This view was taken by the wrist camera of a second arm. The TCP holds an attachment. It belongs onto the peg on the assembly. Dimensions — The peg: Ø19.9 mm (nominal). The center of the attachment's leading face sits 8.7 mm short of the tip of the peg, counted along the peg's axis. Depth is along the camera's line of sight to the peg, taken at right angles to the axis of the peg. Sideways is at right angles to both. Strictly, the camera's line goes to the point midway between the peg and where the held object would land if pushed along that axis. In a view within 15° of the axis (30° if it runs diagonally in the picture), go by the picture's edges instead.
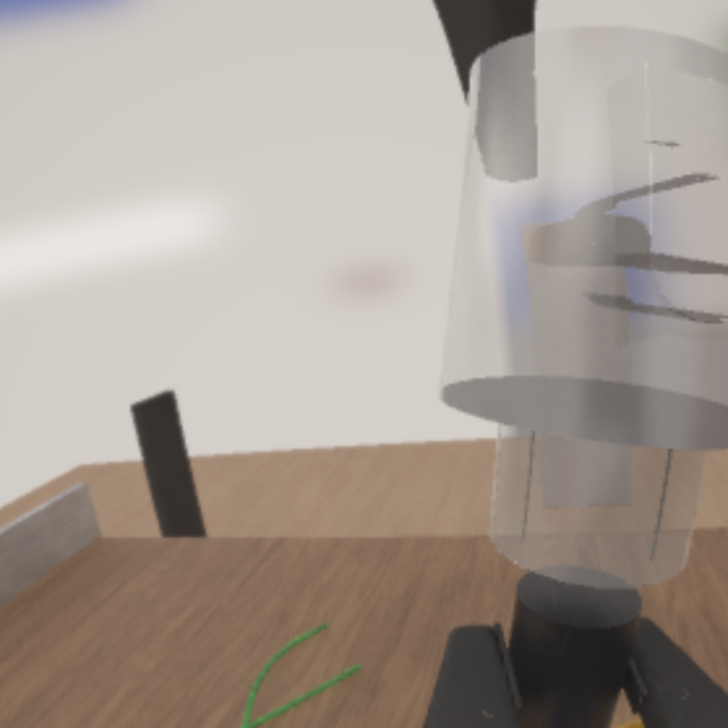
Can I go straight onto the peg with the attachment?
Yes. It's lined up and straight, so slide it straight on.
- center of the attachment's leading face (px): (588, 541)
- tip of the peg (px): (579, 593)
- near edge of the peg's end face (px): (573, 626)
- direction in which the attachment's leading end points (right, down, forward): [0.00, 0.95, 0.33]
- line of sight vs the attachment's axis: 68°
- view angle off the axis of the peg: 63°
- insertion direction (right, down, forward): [0.00, 0.95, 0.33]
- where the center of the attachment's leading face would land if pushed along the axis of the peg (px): (580, 593)
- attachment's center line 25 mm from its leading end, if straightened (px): (608, 371)
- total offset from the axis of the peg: 0.0 mm
